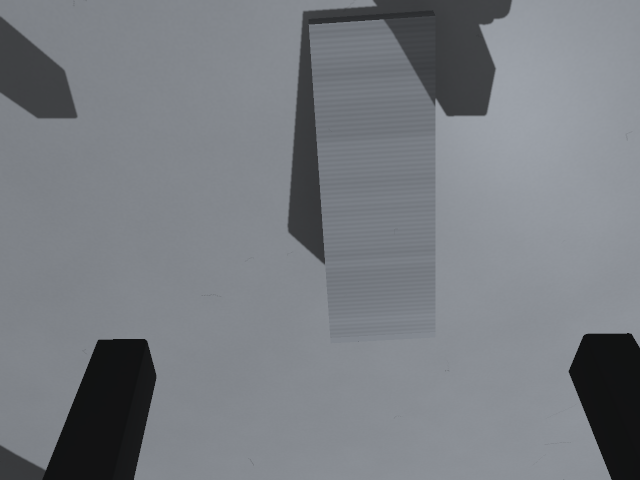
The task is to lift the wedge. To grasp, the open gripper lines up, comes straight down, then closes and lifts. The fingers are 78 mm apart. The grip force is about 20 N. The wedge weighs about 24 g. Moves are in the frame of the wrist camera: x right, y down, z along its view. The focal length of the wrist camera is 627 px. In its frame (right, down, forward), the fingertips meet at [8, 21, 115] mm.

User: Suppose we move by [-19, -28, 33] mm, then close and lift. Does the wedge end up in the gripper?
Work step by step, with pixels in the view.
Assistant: Open fingertips: [107, 211] and [437, 209]
Their height above the table: 8 mm
Way in: clear.
The fingers overlap it by 13 mm from their tips.
Width at the pads: 25 mm
Once gripped, the pads press on it head-on.
Weight: about 24 g
Center of mass: [375, 212], 0 mm horizontally from the middle of where it's gripped
The pads can hold that.
Answer: Yes

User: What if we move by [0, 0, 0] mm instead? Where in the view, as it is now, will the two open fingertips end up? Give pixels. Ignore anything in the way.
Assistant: [153, 358] and [577, 353]
